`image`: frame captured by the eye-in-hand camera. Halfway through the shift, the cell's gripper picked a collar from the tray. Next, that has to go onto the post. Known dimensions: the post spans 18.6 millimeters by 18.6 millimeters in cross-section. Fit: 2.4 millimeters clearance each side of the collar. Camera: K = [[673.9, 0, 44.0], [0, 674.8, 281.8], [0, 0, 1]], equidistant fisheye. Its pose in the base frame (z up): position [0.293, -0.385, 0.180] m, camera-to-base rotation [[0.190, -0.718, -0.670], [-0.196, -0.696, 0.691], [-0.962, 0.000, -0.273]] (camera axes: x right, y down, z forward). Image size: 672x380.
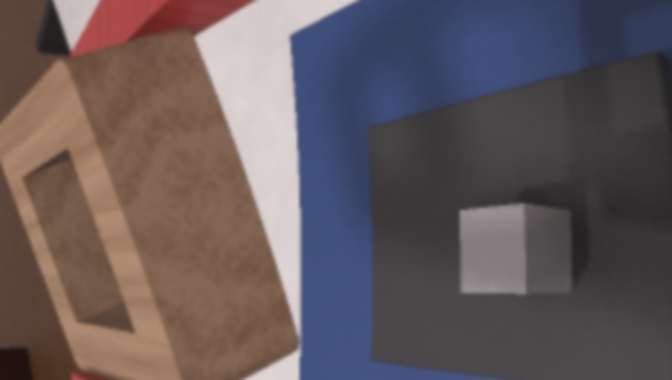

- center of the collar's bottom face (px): [175, 206]
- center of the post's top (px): [491, 250]
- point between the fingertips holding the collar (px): [82, 233]
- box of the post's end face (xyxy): [459, 203, 525, 293]
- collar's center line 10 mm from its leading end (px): [114, 230]
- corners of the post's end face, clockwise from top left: [459, 210], [523, 203], [525, 293], [460, 292]
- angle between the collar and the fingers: 91°
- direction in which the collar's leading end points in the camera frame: [0.90, -0.36, 0.24]
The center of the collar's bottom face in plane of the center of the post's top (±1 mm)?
no
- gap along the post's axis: 84 mm
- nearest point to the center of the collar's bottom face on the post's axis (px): [153, 236]
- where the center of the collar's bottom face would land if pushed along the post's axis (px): [517, 230]
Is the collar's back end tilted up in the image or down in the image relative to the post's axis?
down
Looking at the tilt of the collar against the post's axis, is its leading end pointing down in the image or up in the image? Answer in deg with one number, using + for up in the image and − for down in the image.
21
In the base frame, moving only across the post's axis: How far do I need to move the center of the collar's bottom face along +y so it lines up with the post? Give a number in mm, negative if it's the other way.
3
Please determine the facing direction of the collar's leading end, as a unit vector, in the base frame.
[0.27, 0.24, -0.93]
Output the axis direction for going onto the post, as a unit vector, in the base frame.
[0.00, 0.00, -1.00]
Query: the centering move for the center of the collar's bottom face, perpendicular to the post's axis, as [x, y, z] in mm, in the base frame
[-7.8, 2.6, 0.0]
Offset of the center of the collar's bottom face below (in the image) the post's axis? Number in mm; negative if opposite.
-4
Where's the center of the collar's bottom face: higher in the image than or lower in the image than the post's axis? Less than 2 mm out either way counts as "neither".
higher
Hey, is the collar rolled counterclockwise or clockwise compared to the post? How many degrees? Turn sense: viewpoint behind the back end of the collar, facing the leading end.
0°
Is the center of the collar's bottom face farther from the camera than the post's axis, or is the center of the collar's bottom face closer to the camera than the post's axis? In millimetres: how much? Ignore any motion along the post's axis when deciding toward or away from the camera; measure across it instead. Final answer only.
7 mm closer
